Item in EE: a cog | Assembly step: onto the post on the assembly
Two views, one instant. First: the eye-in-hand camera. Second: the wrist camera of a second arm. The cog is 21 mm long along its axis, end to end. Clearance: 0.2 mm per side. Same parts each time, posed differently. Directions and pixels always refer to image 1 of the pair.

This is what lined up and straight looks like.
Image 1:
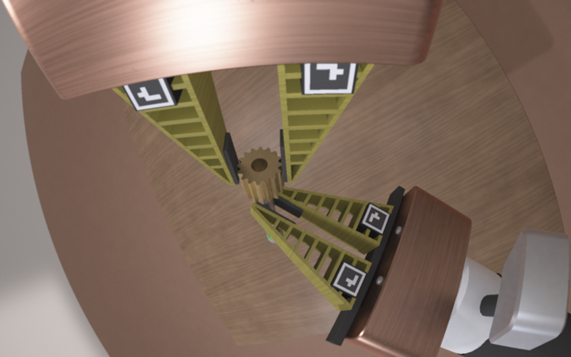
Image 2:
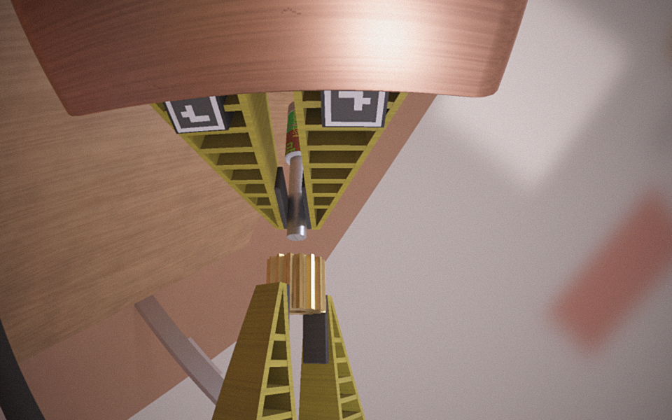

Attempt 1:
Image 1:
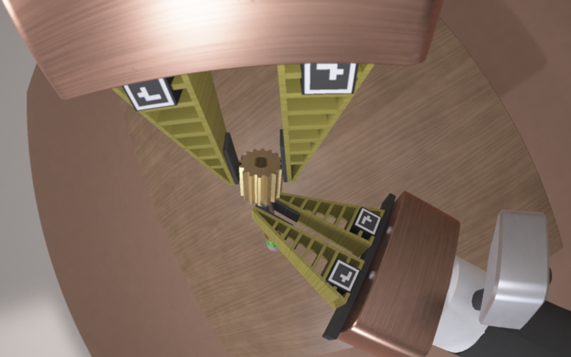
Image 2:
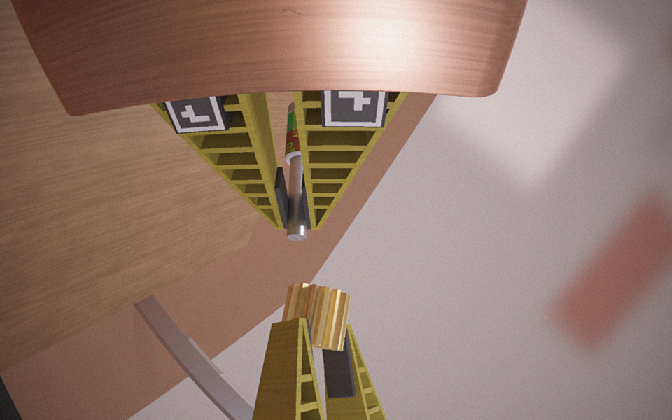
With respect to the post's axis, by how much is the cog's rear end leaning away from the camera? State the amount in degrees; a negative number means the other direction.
6
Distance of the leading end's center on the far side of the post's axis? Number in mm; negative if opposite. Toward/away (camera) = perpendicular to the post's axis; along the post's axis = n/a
-11.1
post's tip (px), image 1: [265, 198]

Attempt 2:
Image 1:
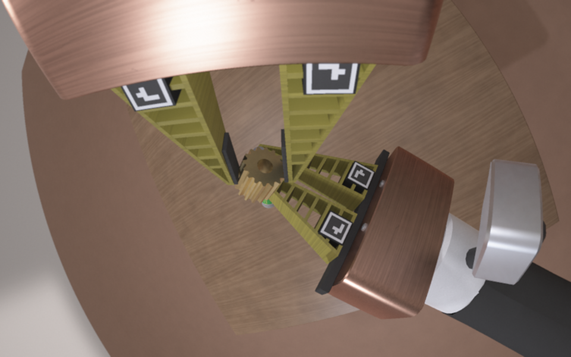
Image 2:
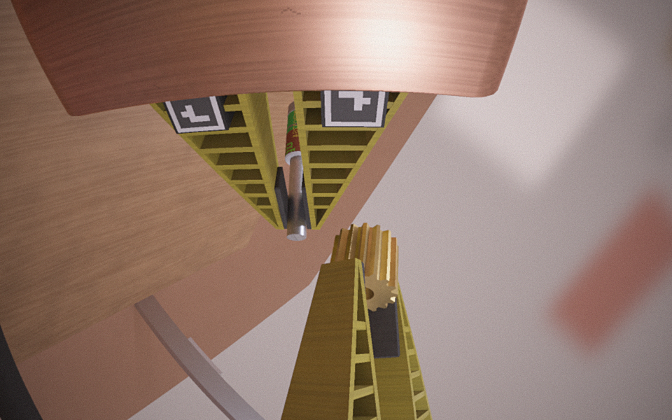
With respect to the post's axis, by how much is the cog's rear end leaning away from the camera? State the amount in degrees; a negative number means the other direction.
-8
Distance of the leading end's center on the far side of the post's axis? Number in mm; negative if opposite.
-30.7
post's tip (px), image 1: [258, 151]
